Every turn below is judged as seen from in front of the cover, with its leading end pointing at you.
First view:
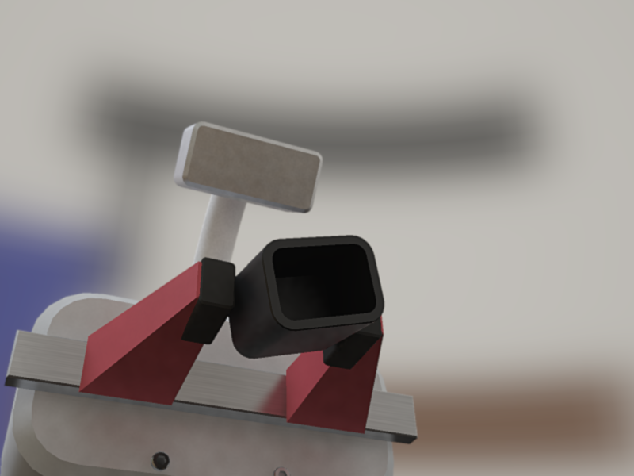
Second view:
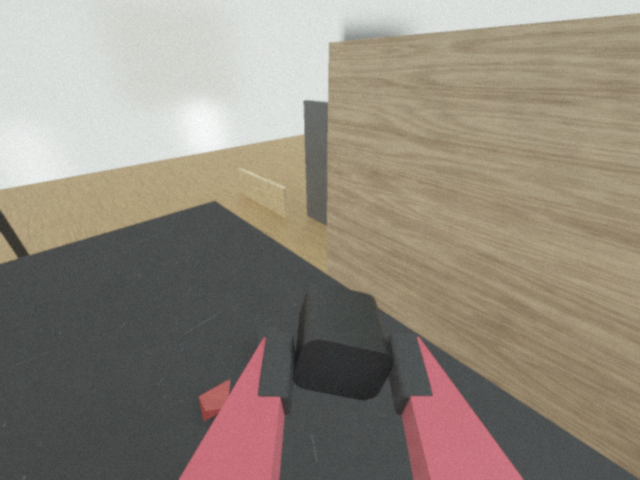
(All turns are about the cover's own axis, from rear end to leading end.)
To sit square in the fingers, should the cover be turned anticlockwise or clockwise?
clockwise
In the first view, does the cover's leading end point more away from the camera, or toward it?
toward
